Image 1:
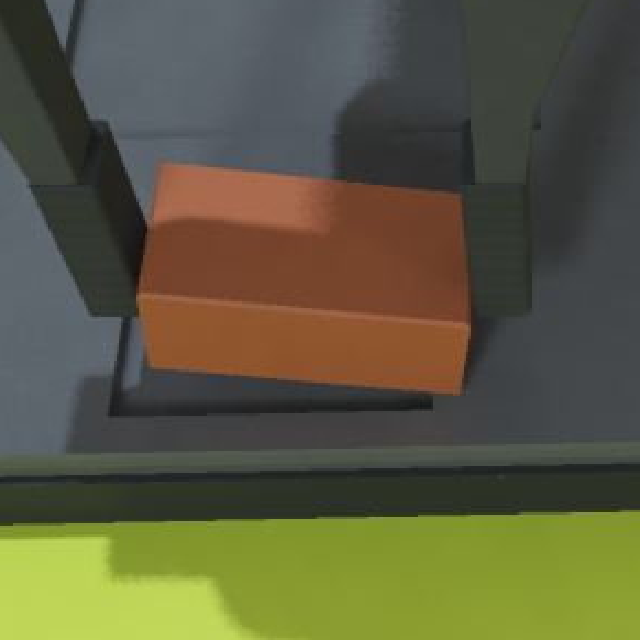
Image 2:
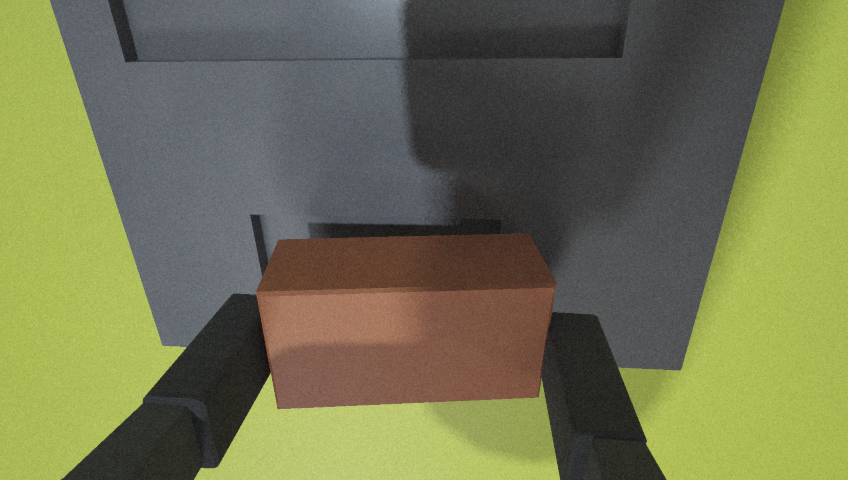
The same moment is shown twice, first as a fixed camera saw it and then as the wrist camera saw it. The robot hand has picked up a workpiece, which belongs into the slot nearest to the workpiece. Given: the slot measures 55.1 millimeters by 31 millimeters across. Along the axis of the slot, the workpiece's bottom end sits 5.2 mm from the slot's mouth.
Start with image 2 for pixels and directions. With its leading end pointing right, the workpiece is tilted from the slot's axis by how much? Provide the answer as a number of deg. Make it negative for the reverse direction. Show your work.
Leading end at (406, 290)
20 mm back along its center line: (409, 350)
If it were straight, that would be at (392, 349)
The difference has a component of 17.1 px right
At about 5.49 px/mm, that's 17.1 / 5.49 = 3.1 mm
Its tail end leans asin(3.1 / 20) = 9° that way, so its leading end points left
=> -9
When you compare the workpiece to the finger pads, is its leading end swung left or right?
left
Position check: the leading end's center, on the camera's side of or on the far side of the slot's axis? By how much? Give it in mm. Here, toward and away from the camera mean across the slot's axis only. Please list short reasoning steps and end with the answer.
Image 2: leading end at (406, 290), slot at (377, 278)
Image 1: leading end at (313, 317), slot at (276, 339)
Let g be the gap along the axis, d the offset away from image 2's camera, and s the offset to the right in image 2
s ≈ 6.8 mm
In image 2 it looks 0.4 mm out along the axis: 0.55 g + 0.84 d - 0.05 s = 0.4
In image 1 it looks 1.8 mm out along the axis: 0.61 g - 0.65 d - 0.45 s = 1.8
Solving: g = 5.2 mm, d = -2.6 mm
=> camera's side, 2.6 mm
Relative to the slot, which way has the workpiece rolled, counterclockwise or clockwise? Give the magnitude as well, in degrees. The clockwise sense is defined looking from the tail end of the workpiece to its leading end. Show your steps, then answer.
Across its leading end, its midline runs from (290, 293) to (518, 286)
Matched to the slot, that would run from (290, 296) to (519, 284)
So it's rolled about 1° clockwise
=> clockwise, 1 degree
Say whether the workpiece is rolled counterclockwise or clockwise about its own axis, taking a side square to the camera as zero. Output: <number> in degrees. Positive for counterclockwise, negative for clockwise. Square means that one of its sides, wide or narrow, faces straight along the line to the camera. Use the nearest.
-2
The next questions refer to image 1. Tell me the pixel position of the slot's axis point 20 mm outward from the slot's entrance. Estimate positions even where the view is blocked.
(253, 265)
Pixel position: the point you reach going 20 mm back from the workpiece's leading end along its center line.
(313, 242)
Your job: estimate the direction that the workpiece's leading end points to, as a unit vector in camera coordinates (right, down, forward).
[-0.15, 0.44, 0.89]
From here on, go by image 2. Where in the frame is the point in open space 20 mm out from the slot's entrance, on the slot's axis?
(359, 332)
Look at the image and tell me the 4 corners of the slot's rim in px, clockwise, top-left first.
(249, 214), (502, 219), (495, 338), (272, 328)
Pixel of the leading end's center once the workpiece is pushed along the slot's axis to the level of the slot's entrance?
(409, 277)
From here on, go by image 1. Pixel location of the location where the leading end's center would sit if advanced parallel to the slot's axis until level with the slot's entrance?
(318, 335)
